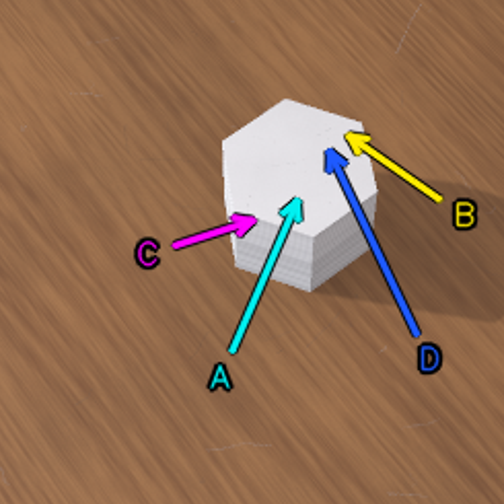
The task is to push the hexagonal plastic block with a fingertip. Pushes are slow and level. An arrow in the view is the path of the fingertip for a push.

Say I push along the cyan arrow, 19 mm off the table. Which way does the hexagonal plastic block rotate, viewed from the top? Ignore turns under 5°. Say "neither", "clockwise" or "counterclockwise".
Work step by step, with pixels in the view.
The push goes from (232, 350) to (297, 201).
In the view, it goes mostly up.
The center of mass is at (298, 195).
The push's line passes through the center of mass.
Pushing up, through the center of mass, slides it with almost no turn.
Answer: neither
